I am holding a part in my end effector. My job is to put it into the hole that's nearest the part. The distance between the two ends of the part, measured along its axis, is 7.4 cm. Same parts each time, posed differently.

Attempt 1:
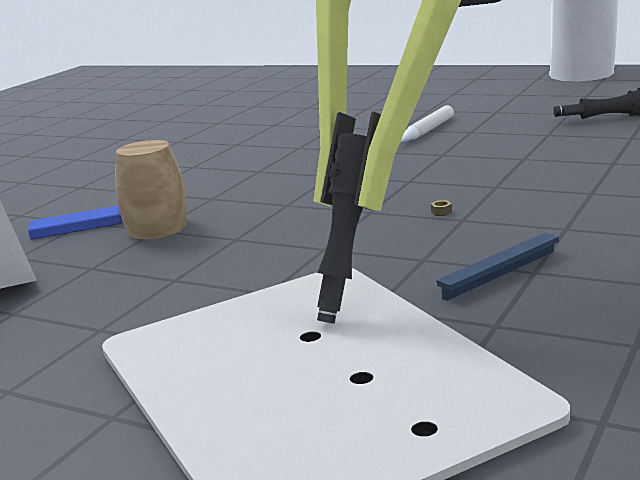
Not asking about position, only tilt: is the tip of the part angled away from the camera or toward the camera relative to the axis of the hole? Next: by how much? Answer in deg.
toward, 25 deg

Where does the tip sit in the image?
(325, 322)

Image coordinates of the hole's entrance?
(310, 336)

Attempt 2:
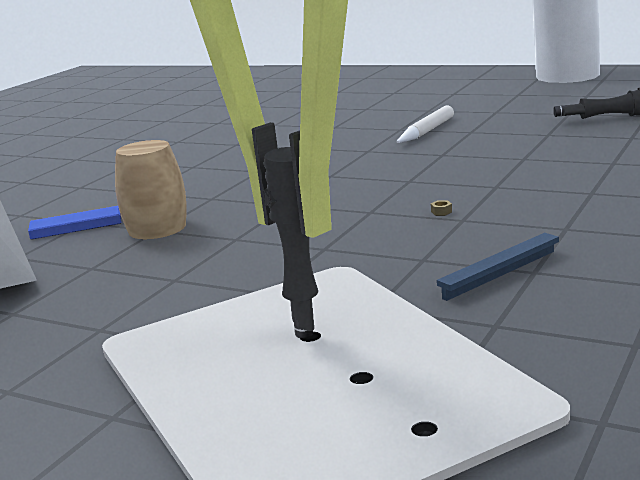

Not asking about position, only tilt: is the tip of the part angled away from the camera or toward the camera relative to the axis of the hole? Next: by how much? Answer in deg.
away, 3 deg

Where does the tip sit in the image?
(304, 334)

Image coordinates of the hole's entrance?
(310, 336)

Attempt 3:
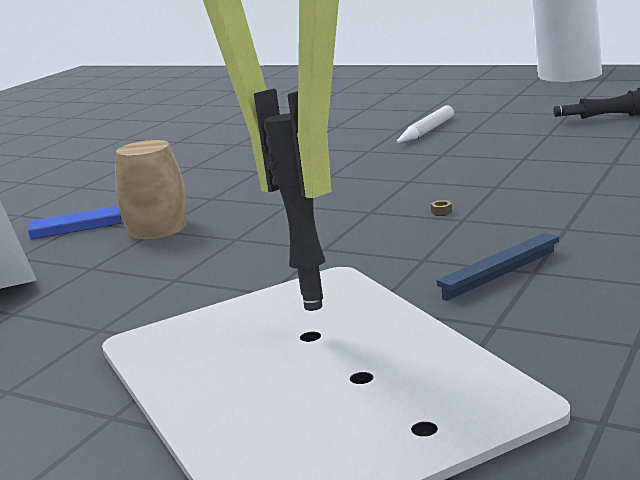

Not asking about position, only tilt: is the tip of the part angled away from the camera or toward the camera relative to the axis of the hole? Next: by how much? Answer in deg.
toward, 5 deg

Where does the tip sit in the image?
(313, 307)

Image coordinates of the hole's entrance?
(310, 336)

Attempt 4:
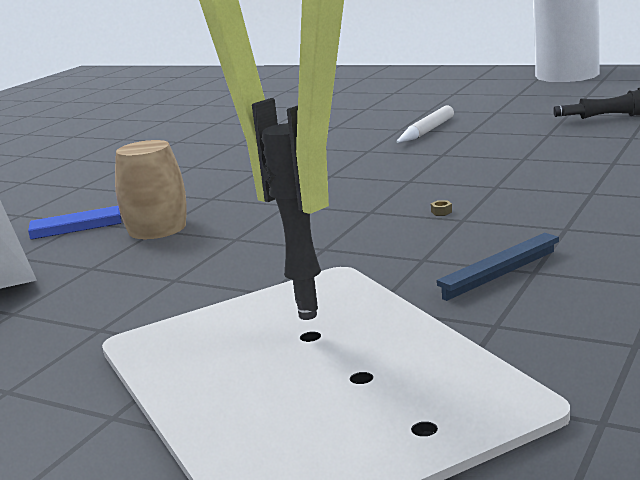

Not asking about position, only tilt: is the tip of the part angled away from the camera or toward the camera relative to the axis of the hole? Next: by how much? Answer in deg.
0 deg

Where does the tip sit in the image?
(307, 316)

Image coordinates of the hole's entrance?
(310, 336)

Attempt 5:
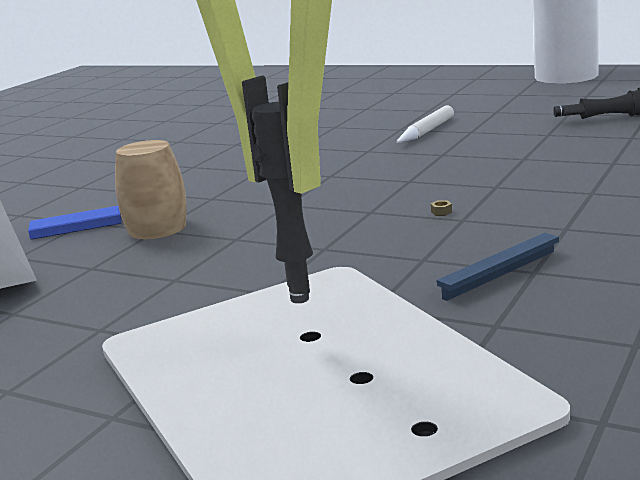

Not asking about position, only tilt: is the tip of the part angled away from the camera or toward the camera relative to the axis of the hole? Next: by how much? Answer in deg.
0 deg

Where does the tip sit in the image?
(299, 299)

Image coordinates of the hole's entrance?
(310, 336)

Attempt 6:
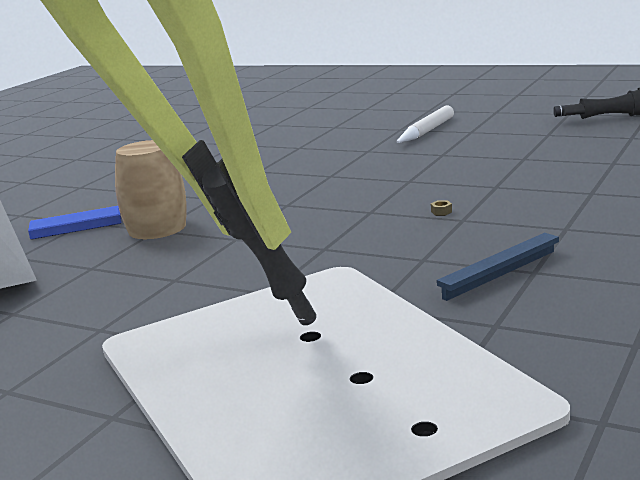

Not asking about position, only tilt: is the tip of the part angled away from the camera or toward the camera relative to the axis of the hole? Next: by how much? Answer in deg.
away, 16 deg

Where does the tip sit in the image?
(308, 318)

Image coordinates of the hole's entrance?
(310, 336)

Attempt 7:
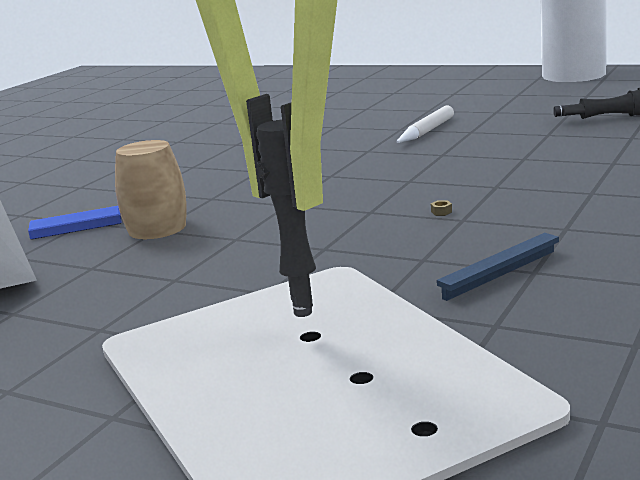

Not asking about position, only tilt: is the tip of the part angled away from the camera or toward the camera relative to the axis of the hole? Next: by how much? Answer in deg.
0 deg

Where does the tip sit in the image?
(303, 313)

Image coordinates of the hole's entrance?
(310, 336)

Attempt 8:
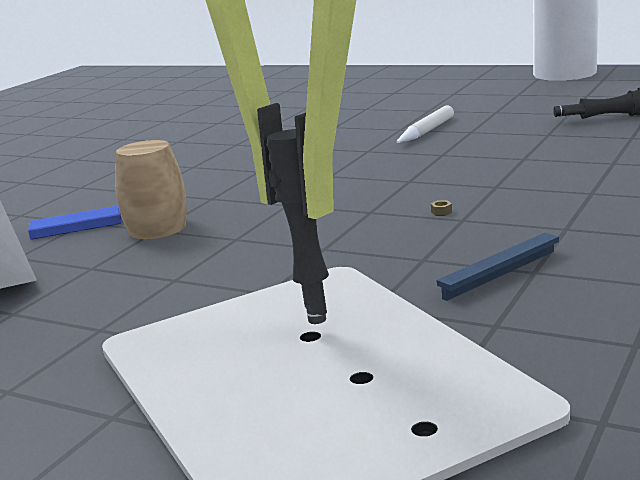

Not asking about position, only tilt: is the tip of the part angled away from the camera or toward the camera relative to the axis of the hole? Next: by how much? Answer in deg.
toward, 2 deg

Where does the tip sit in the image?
(317, 320)

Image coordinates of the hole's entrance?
(310, 336)
